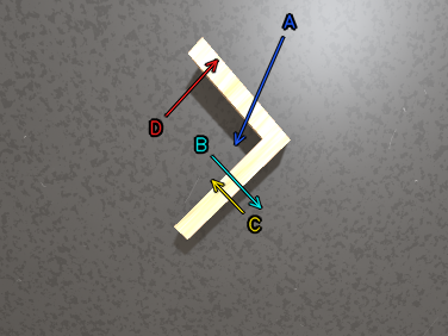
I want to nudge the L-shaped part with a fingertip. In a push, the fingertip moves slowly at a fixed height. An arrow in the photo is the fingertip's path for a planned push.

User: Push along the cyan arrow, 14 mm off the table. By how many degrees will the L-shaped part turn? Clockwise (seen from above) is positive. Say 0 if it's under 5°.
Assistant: -20
